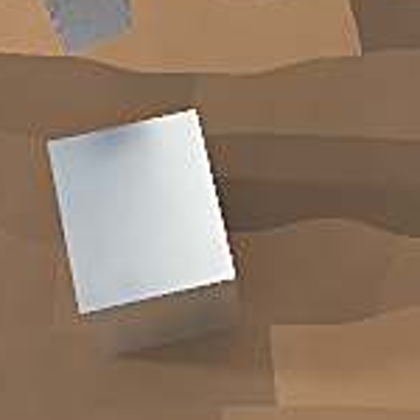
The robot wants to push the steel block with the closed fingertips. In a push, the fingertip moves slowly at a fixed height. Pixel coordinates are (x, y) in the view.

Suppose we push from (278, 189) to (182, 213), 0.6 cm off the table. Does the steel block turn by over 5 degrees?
Yes.
